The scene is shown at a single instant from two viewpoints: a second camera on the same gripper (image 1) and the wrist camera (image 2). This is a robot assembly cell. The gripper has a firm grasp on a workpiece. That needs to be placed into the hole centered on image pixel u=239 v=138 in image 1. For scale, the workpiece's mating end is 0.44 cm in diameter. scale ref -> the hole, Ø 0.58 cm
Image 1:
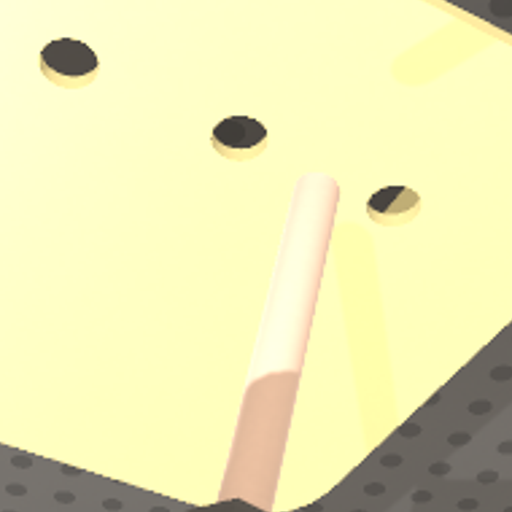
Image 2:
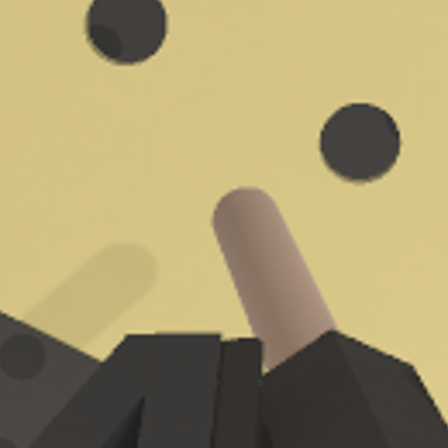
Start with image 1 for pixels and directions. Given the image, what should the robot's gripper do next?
Swing the workpiece's back end 9° right and 4° farther from the camera, pivoting on its tip. Move the workpiece 8 mm left and 3 mm farther from the camera. Then push it straight in.
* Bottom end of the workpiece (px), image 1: [317, 188]
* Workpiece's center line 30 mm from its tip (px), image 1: [263, 423]
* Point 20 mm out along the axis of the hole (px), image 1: [236, 284]
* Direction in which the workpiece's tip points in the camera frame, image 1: [0.20, -0.78, 0.60]
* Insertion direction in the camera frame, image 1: [0.03, -0.83, 0.56]
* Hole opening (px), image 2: [360, 143]
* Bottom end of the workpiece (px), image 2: [245, 218]
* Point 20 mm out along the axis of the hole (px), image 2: [355, 193]
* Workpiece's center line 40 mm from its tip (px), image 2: [329, 409]
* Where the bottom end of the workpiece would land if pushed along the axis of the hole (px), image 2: [254, 189]
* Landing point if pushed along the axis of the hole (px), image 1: [316, 114]
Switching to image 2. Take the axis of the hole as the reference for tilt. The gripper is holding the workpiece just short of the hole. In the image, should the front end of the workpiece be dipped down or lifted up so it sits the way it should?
down
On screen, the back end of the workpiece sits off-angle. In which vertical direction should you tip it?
Up
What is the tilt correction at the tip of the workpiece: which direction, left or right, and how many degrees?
Right, 10°
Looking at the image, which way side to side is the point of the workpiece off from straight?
Left
